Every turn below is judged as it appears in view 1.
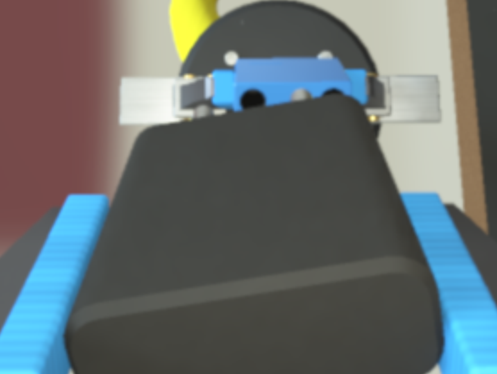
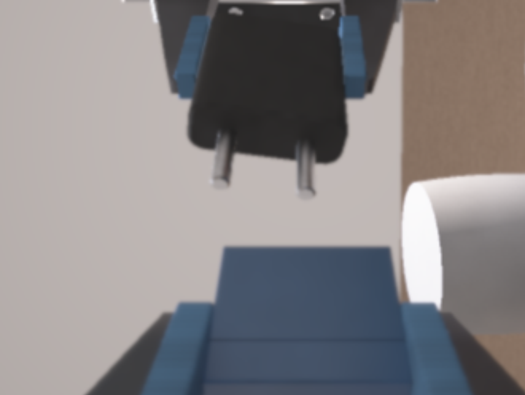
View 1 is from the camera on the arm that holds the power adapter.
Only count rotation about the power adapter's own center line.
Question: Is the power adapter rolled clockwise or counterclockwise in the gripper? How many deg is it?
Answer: Counterclockwise, 10.1 degrees

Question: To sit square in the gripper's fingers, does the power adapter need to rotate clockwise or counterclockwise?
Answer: Clockwise
